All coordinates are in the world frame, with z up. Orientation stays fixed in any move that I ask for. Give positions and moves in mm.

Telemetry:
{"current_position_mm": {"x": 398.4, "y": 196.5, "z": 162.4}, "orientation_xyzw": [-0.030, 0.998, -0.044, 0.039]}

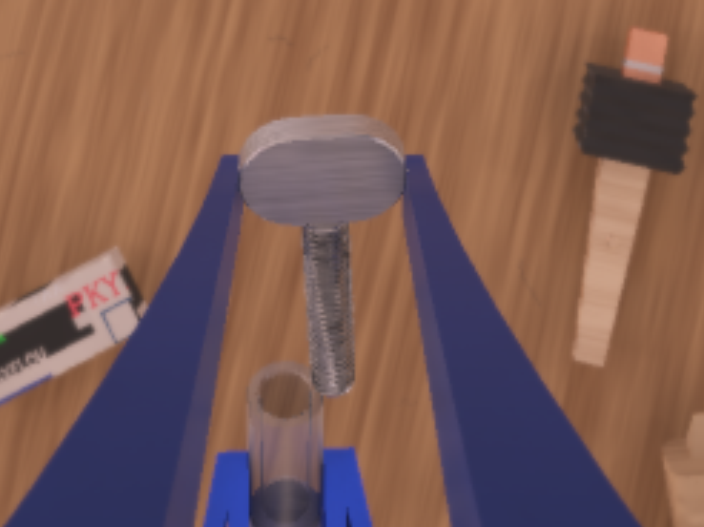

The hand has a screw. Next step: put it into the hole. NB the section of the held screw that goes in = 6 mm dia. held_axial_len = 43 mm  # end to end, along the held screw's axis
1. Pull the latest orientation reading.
[-0.030, 0.998, -0.044, 0.039]

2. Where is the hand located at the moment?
{"x": 398.4, "y": 196.5, "z": 162.4}

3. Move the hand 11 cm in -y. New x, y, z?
{"x": 398.4, "y": 86.5, "z": 162.4}
